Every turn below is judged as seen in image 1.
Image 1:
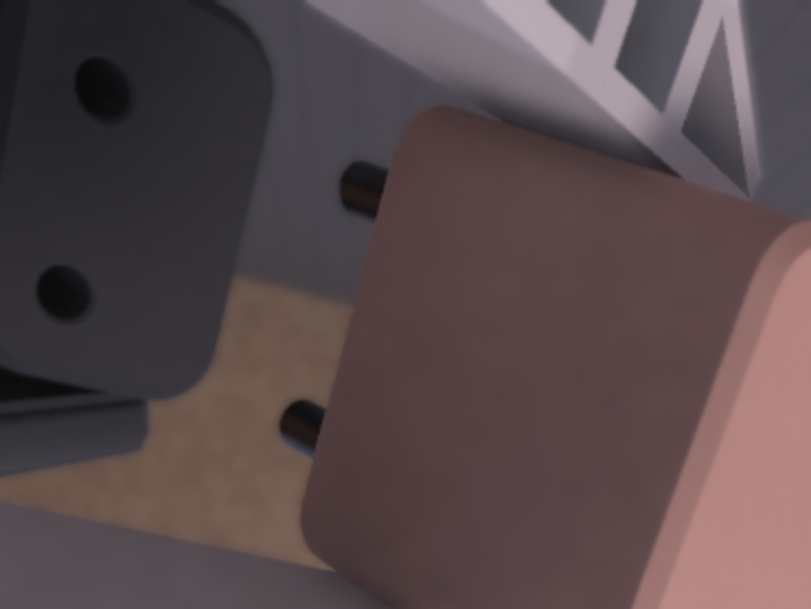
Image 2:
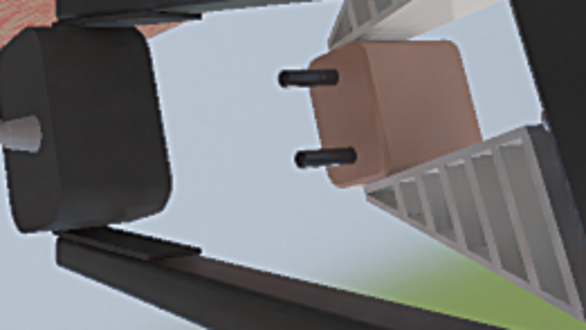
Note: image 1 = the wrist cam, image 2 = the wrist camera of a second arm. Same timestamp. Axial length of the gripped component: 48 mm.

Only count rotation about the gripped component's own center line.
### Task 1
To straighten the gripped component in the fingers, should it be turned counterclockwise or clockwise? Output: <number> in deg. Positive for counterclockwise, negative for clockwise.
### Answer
-2
